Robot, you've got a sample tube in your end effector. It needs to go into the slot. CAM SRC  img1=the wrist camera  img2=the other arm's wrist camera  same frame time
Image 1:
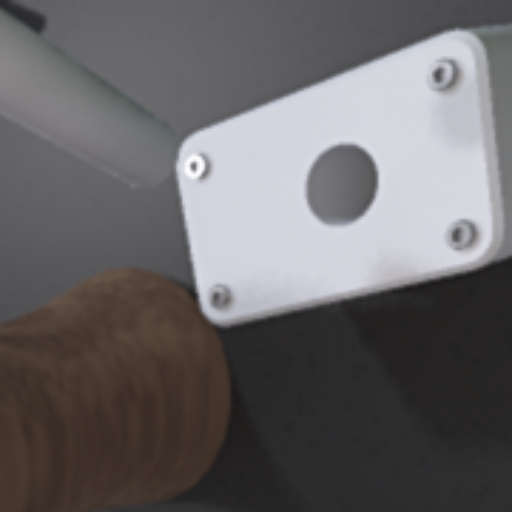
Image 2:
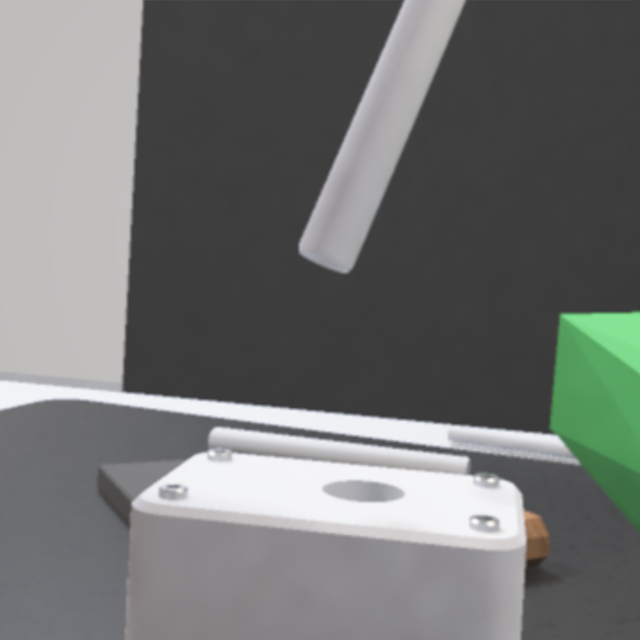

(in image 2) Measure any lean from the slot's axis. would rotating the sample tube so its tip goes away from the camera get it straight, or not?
yes

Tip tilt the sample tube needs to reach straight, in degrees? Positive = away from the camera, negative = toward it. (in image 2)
+11°

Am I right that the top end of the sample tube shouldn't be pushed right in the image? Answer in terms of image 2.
Yes

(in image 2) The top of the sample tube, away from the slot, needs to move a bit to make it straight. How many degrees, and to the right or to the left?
20° to the left

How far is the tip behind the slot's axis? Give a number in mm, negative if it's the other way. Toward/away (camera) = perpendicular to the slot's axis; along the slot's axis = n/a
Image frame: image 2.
12.4

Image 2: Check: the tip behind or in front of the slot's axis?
behind
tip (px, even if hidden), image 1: (152, 156)
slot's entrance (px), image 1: (341, 185)
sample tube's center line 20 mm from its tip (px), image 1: (97, 123)
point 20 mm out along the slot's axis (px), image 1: (271, 201)
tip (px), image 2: (323, 262)
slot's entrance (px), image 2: (363, 490)
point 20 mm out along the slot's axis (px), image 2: (371, 356)
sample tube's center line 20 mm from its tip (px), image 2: (370, 151)
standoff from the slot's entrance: 33.2 mm
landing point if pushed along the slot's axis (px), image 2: (312, 467)
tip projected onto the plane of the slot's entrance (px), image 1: (275, 134)
